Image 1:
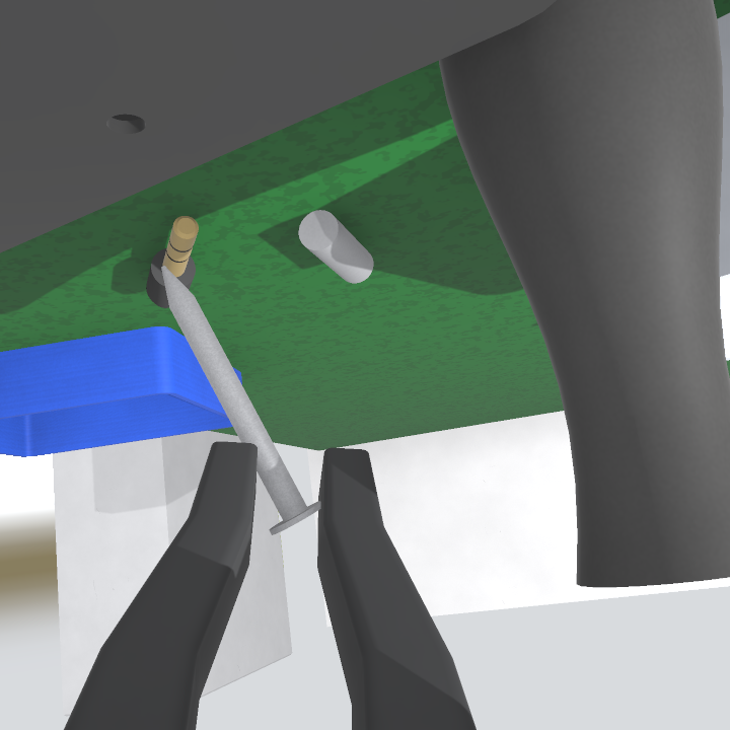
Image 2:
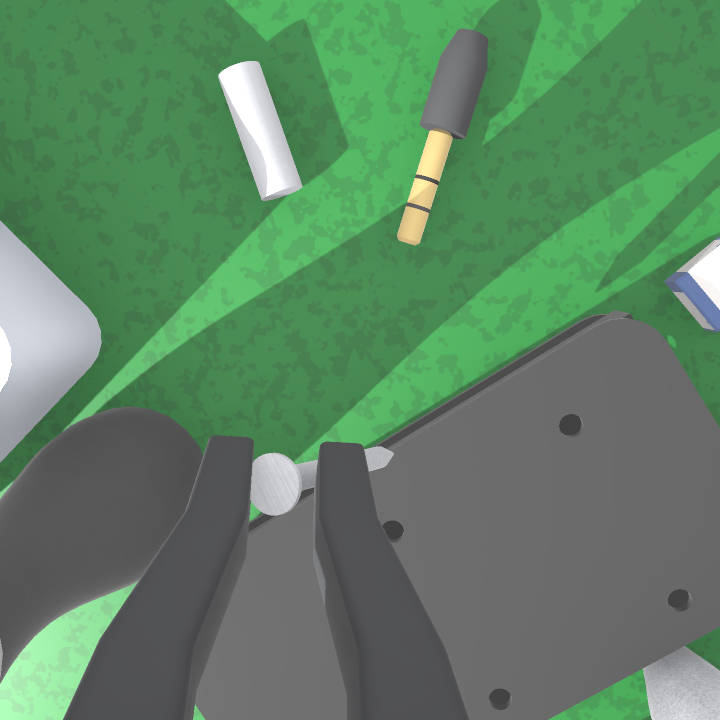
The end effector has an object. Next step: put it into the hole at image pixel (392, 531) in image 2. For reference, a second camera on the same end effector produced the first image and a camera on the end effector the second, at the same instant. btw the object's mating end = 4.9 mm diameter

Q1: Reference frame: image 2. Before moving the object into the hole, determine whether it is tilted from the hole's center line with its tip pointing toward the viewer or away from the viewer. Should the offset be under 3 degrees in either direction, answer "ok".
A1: Away
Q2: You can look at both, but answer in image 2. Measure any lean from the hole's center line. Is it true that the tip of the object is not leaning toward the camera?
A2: Yes
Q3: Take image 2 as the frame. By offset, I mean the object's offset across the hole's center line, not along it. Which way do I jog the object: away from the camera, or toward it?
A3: away
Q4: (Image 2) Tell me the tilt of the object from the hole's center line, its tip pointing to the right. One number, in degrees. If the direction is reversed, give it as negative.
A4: 22
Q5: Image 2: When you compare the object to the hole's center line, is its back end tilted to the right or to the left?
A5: Left
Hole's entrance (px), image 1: [126, 124]
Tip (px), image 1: [163, 266]
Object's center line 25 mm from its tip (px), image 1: [227, 386]
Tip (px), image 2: [392, 453]
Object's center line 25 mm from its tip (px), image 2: [343, 466]
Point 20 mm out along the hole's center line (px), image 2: [389, 560]
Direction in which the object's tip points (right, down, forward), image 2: [0.44, 0.01, 0.90]
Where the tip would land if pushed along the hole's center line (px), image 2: [394, 439]
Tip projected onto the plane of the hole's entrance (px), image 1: [157, 190]
